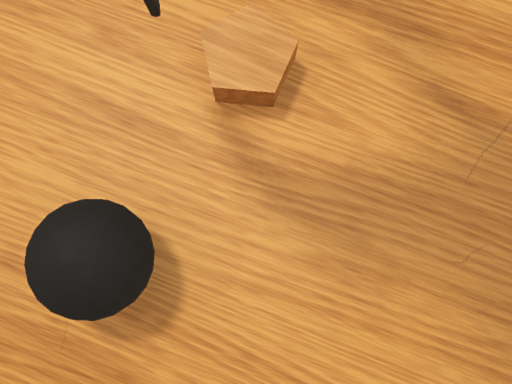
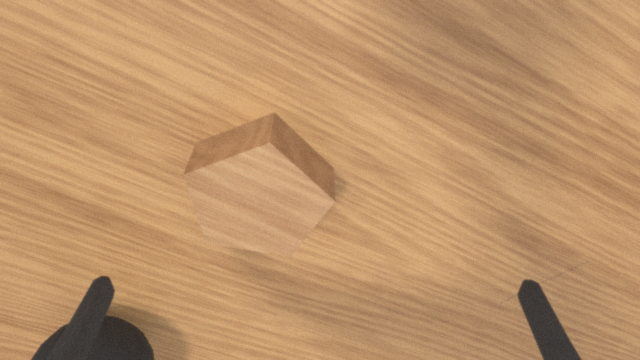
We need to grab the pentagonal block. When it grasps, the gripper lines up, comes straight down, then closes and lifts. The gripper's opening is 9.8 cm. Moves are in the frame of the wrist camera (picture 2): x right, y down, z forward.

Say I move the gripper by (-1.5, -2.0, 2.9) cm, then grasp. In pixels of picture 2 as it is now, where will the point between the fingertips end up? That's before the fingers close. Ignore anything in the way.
(267, 197)

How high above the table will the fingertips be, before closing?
1.3 cm

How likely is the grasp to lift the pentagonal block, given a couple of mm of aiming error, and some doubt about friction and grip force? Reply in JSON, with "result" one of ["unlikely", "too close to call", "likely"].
{"result": "likely"}

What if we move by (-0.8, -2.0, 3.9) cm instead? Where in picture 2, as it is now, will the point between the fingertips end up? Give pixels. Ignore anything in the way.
(294, 198)

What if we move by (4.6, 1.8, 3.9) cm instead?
(459, 313)

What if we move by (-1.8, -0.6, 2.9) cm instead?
(259, 245)
